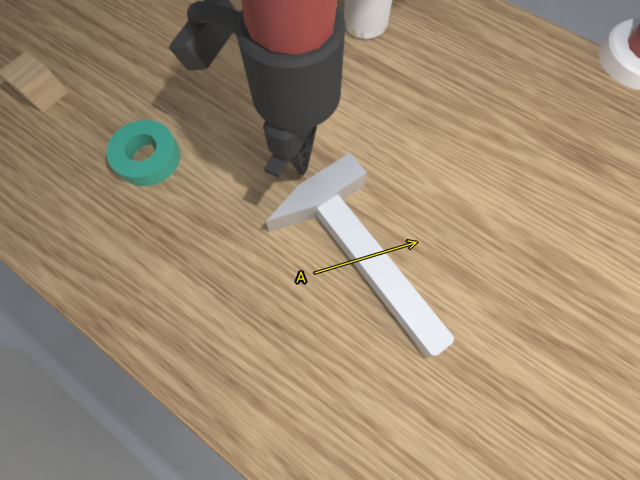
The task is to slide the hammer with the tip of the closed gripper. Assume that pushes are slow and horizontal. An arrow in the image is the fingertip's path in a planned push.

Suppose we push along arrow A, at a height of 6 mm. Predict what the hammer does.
It slides, and turns counterclockwise by about 40° (seen from above).
